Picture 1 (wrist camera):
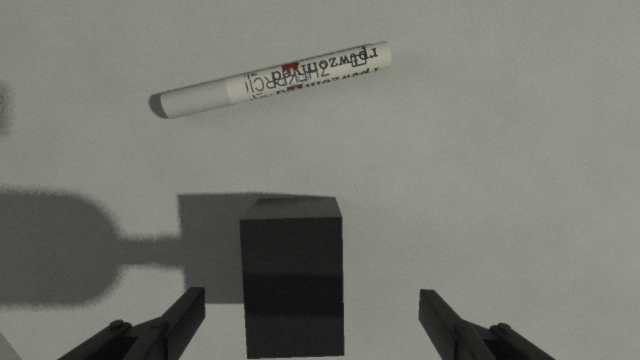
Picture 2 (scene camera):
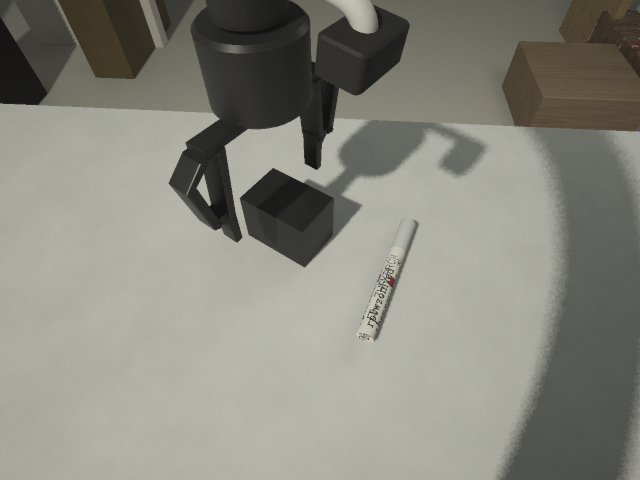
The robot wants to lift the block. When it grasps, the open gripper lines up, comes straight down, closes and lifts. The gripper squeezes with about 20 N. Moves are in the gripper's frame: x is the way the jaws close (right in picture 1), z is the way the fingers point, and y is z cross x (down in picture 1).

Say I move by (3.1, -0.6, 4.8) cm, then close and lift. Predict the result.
A finger hits the block on the way in.

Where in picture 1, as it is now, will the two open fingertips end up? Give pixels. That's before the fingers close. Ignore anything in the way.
(278, 256) and (443, 258)

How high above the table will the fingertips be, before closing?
1.6 cm

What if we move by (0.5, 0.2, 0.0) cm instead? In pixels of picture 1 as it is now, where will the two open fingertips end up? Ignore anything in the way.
(215, 306) and (428, 308)

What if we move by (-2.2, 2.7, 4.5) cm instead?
(195, 307) and (360, 308)

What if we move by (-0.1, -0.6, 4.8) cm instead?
(228, 256) and (394, 258)

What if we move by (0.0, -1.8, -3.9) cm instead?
(167, 308) and (455, 311)

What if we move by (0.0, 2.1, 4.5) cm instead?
(229, 298) and (395, 299)

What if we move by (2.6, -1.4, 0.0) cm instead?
(256, 276) and (471, 278)

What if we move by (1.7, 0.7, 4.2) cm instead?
(254, 279) and (423, 281)
